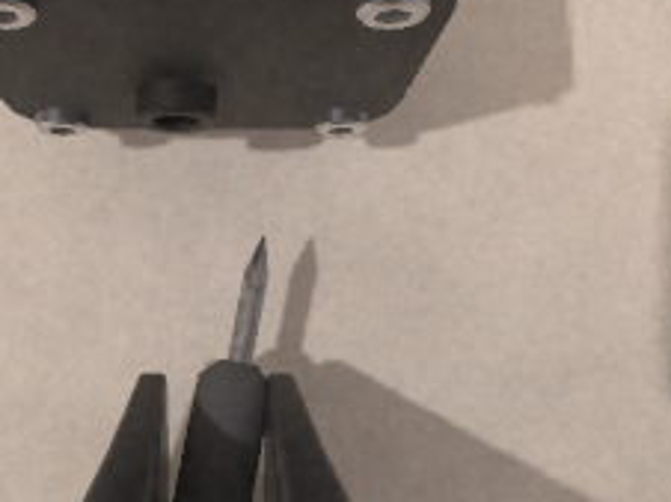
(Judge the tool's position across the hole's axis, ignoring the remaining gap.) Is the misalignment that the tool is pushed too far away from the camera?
Yes
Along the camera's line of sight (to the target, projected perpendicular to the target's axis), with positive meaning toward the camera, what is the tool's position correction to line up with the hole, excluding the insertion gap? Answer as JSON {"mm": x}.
{"mm": 10.8}
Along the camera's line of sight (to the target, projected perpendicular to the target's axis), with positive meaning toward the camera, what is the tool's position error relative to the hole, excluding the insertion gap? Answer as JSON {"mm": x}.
{"mm": -10.8}
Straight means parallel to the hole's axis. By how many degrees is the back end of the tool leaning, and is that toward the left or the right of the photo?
11°, toward the left.
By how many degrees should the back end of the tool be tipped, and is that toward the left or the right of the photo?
11°, toward the right.
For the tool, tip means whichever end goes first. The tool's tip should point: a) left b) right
a
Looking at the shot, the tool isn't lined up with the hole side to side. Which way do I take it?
Left
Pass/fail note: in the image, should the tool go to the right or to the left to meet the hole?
To the left
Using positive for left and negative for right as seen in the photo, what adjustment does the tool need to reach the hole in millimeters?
+8.7 mm
